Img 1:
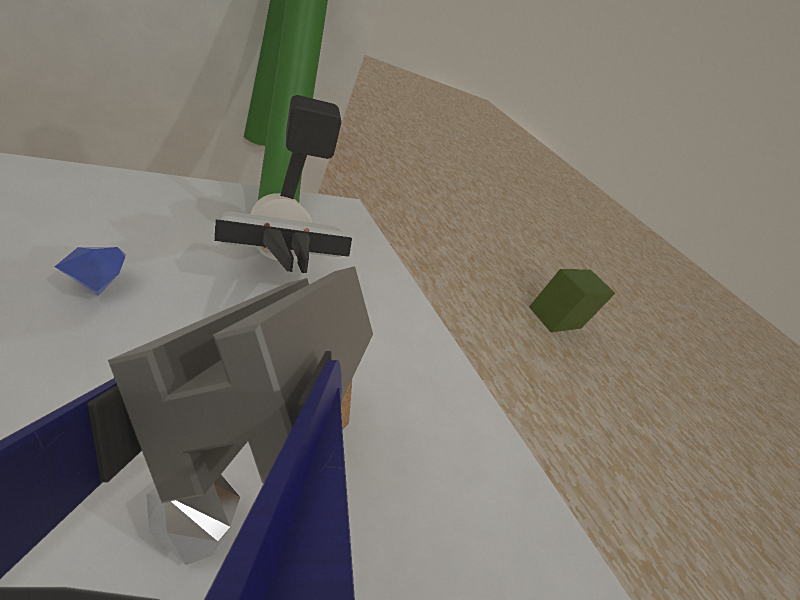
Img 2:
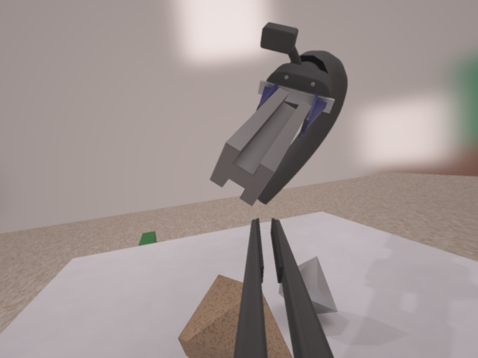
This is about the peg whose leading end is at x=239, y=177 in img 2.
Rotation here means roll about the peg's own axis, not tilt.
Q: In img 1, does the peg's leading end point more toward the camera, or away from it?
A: Away
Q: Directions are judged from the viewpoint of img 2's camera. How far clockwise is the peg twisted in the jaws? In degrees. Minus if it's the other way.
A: +14
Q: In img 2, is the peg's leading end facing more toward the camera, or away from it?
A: Toward
